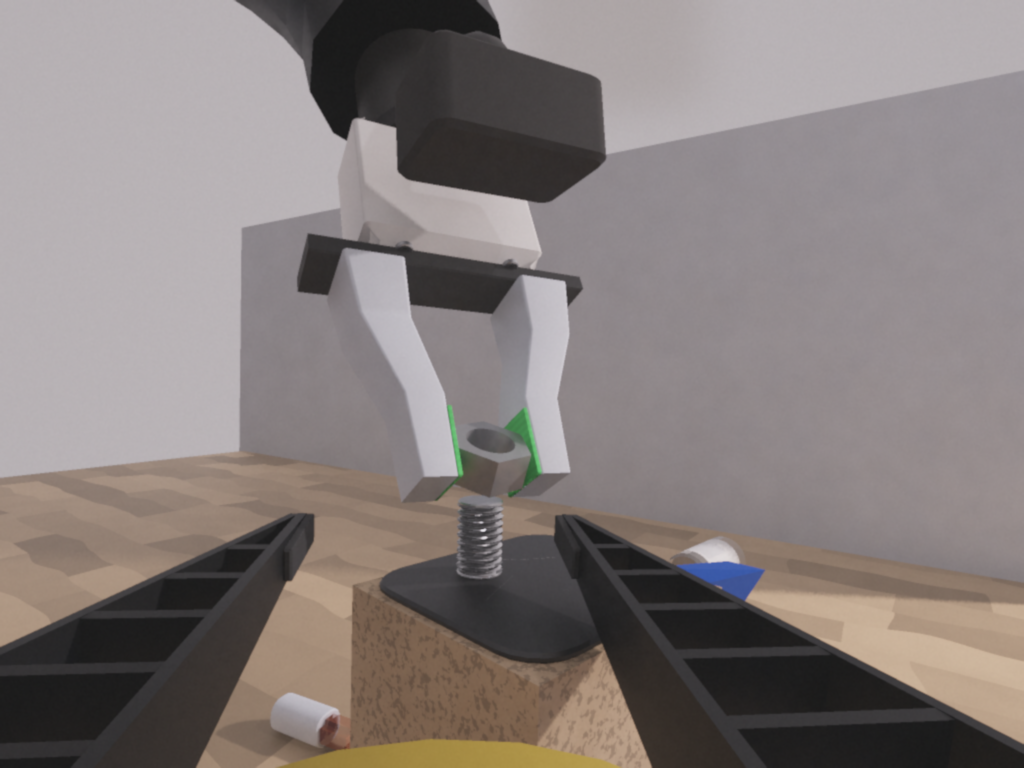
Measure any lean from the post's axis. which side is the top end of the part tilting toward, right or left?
right
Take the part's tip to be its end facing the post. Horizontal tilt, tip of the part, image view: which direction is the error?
Left
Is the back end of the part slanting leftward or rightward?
It slants rightward.
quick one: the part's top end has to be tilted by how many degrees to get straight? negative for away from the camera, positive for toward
-19°
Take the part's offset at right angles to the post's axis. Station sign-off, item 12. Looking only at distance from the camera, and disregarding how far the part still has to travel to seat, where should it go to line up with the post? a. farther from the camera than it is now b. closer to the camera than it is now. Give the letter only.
b
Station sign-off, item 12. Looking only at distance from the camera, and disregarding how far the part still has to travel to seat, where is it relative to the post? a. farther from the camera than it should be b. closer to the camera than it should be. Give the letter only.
a
